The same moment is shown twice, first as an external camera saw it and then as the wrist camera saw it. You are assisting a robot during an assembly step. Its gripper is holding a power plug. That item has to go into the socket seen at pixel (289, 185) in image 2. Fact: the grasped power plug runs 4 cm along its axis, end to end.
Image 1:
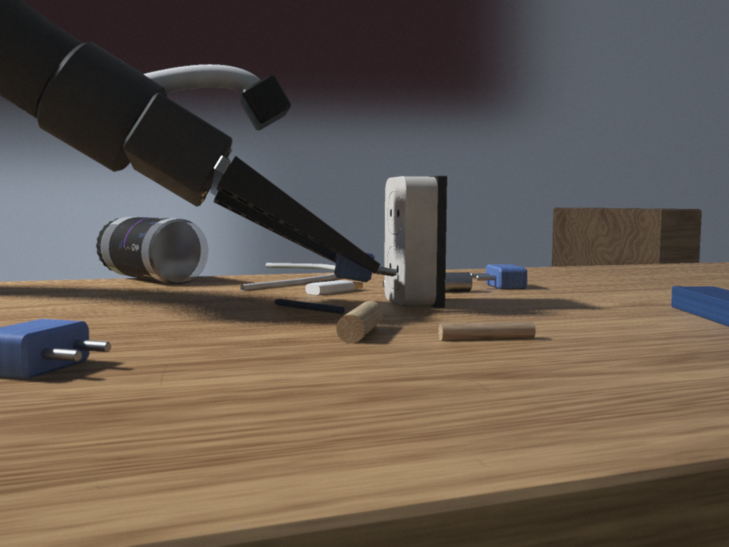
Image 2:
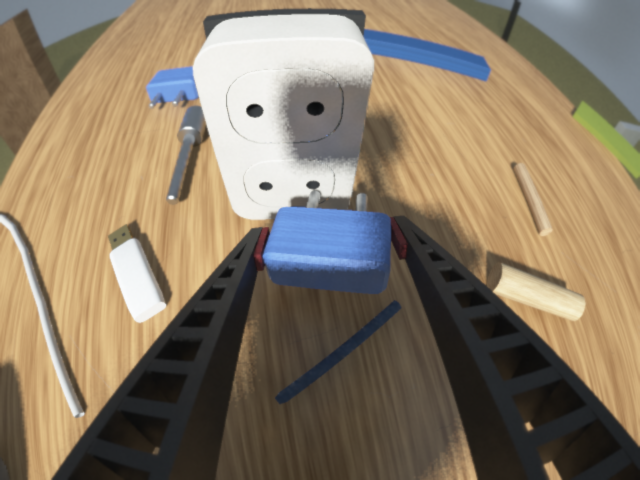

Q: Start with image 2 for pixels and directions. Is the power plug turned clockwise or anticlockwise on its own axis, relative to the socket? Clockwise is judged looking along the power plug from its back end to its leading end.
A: anticlockwise
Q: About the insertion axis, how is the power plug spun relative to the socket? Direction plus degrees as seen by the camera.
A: CCW 6.1°
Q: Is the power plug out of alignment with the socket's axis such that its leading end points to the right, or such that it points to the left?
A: right
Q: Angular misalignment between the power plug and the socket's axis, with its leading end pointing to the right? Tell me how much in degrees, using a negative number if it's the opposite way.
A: 11.6
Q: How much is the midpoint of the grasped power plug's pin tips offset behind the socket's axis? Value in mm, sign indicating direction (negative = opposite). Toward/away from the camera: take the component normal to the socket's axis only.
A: 3.0
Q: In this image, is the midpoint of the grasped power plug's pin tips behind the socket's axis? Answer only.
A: yes
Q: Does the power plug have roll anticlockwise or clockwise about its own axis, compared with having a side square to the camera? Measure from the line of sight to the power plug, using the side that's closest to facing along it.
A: anticlockwise
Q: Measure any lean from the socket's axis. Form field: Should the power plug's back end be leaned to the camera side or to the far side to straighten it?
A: The back end should be leaned 10.3° to the far side.
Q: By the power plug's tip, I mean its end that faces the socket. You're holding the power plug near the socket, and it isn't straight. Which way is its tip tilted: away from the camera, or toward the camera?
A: away
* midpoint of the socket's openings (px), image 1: (393, 268)
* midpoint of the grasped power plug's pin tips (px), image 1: (395, 273)
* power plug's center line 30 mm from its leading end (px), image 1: (350, 265)
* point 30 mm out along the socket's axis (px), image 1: (351, 268)
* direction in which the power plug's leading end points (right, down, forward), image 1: [0.99, 0.17, 0.03]
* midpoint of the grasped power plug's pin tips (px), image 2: (338, 195)
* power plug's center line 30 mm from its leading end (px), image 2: (329, 254)
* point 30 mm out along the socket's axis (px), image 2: (289, 251)
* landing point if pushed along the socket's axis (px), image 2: (337, 187)
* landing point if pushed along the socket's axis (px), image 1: (401, 273)
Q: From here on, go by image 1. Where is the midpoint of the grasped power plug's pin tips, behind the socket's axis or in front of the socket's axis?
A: in front
